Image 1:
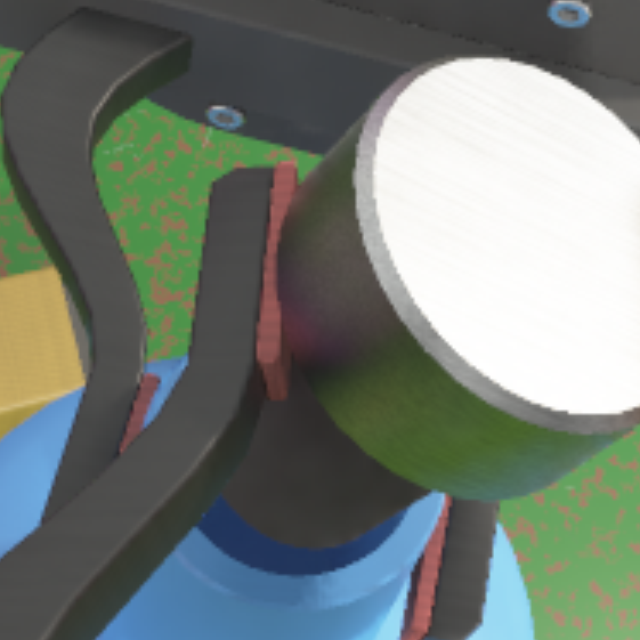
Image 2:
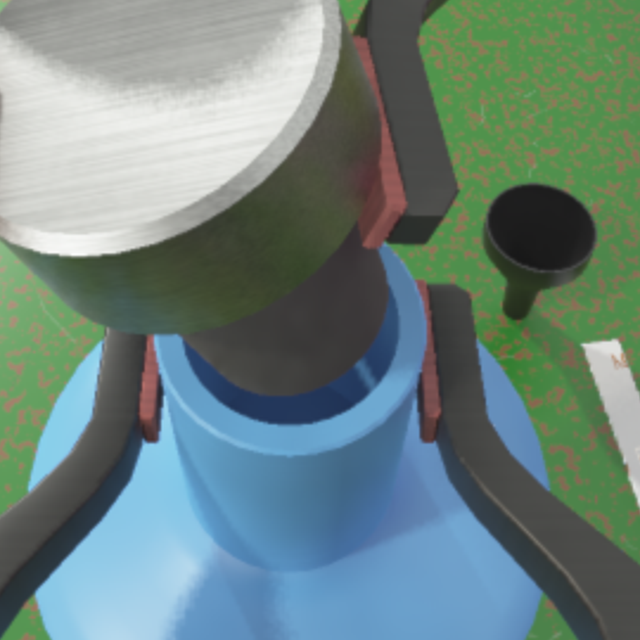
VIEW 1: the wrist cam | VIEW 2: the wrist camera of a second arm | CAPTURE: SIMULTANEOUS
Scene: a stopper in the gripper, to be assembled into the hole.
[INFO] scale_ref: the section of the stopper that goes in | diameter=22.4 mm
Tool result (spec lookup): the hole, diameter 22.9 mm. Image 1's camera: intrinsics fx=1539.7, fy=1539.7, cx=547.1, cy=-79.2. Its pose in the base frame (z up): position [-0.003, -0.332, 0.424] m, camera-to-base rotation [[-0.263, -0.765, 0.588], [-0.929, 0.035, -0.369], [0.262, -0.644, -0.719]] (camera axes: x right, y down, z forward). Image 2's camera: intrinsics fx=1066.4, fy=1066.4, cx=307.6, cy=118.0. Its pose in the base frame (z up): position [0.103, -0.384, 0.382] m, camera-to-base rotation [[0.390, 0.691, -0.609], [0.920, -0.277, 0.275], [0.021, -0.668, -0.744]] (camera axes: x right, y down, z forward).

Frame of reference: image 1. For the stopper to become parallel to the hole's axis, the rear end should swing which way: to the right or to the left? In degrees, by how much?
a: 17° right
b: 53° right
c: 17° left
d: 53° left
c
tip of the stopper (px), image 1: [304, 434]
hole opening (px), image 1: [298, 450]
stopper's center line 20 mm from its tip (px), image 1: [414, 338]
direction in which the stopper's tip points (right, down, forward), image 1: [-0.55, 0.59, 0.59]
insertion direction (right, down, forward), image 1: [-0.28, 0.69, 0.67]
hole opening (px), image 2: [290, 320]
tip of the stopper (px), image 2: [291, 300]
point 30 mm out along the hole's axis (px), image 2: [291, 149]
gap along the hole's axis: 3.8 mm
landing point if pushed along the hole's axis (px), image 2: [291, 318]
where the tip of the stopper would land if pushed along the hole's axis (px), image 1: [297, 453]
